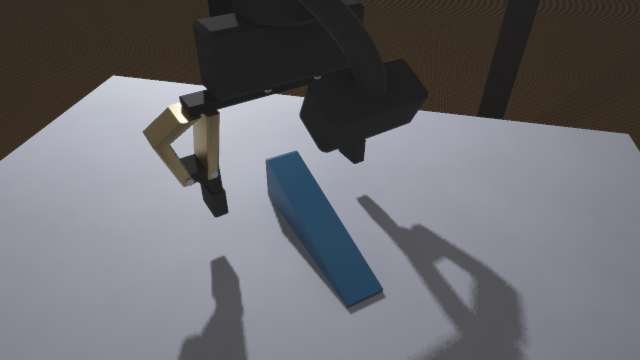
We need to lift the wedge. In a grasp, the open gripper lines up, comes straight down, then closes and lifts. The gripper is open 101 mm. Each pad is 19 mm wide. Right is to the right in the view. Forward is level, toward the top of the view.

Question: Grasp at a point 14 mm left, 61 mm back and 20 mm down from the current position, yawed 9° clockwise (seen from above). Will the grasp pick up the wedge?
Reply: No
